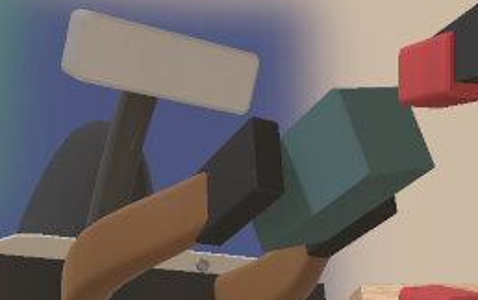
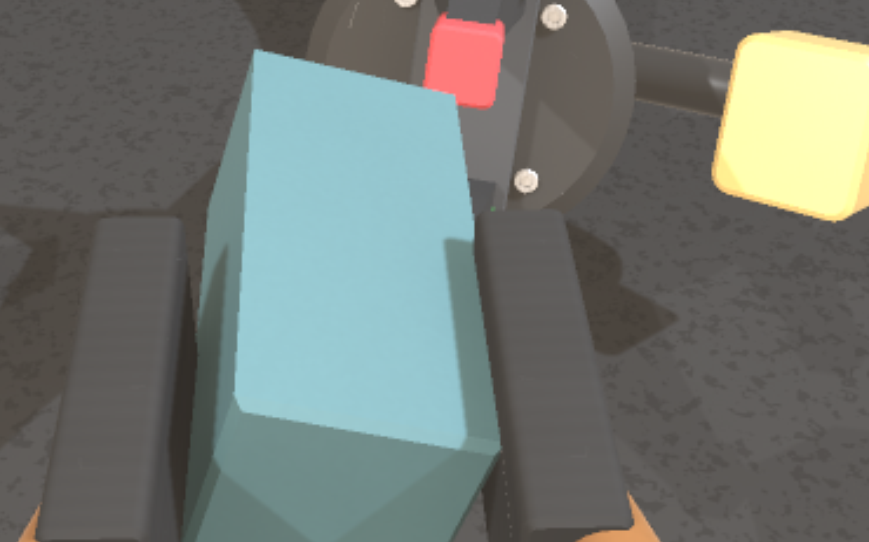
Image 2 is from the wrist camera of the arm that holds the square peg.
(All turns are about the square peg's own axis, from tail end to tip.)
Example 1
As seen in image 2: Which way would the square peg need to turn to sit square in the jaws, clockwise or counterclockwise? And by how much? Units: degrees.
16 deg counterclockwise
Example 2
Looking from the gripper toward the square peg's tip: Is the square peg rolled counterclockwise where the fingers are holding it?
No
